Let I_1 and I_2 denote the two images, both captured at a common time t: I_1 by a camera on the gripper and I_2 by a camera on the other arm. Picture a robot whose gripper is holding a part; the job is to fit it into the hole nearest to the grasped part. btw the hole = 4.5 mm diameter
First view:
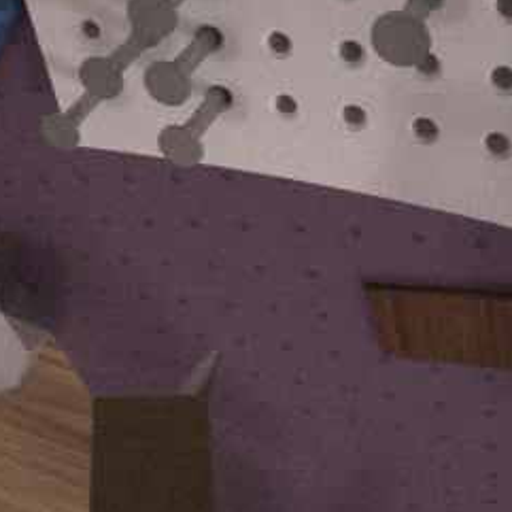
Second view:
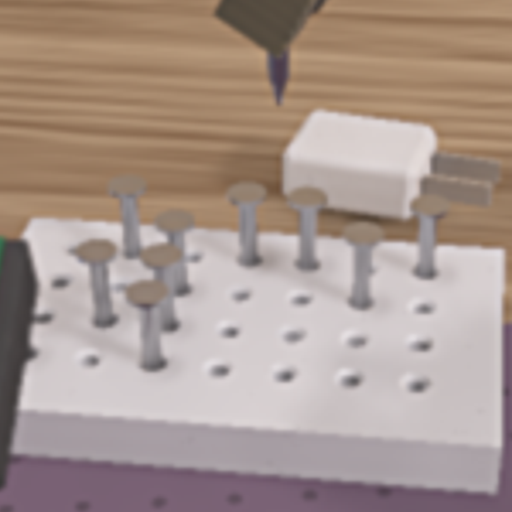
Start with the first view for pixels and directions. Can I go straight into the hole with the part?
Yes. It's lined up and straight, so push it straight in.
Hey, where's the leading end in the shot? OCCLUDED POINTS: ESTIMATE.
(217, 350)
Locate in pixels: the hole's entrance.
(351, 117)
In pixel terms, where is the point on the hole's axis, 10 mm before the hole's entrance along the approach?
(335, 146)
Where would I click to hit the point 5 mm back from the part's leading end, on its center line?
(201, 377)
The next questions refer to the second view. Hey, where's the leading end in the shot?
(278, 105)
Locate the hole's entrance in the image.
(283, 372)
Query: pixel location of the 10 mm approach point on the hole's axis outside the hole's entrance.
(282, 333)
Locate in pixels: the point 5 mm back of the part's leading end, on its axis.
(278, 79)
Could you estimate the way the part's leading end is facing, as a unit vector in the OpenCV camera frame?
[-0.02, 0.80, 0.60]
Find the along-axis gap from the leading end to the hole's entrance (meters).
0.0602
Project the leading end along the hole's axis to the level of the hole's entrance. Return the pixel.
(282, 372)
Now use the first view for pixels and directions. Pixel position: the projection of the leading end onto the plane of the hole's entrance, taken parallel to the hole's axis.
(351, 117)
